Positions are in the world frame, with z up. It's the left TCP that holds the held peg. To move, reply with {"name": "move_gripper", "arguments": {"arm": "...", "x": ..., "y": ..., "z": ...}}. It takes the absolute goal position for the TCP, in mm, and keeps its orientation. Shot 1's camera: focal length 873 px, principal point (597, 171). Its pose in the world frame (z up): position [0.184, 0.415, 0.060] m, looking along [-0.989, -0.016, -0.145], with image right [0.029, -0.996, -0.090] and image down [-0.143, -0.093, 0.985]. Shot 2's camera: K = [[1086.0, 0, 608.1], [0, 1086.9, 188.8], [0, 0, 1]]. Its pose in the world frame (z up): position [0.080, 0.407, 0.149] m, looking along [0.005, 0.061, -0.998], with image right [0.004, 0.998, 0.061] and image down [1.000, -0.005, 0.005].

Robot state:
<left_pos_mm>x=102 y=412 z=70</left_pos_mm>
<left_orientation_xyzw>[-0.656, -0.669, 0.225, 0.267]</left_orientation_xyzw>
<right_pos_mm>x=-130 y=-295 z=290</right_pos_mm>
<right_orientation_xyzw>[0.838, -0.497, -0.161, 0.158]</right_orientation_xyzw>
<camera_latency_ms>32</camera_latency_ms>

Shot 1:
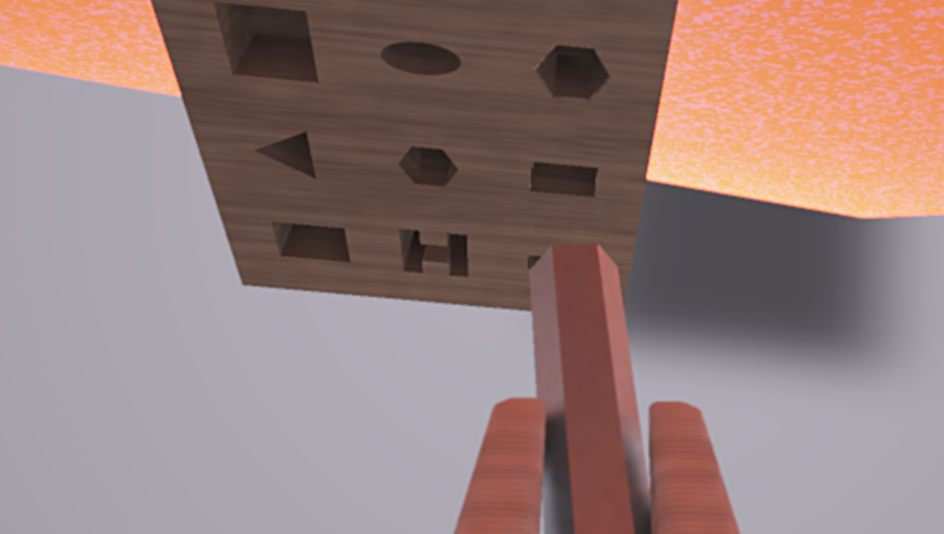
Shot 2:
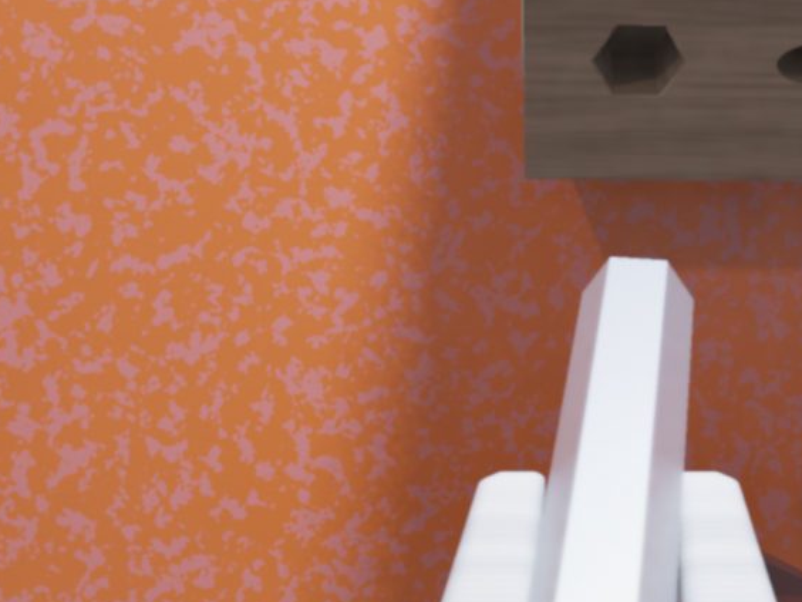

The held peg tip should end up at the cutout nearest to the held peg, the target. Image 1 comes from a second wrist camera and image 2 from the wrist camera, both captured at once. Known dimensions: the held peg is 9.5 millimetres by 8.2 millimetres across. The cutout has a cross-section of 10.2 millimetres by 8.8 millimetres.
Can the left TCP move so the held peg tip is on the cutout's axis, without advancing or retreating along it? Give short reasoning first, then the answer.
Now at x=102 y=412 z=70
Move by x=-2 y=2 z=1
x: 102 - 2 = 100
y: 412 + 2 = 414
z: 70 + 1 = 71
=> {"name": "move_gripper", "arguments": {"arm": "left", "x": 100, "y": 414, "z": 71}}
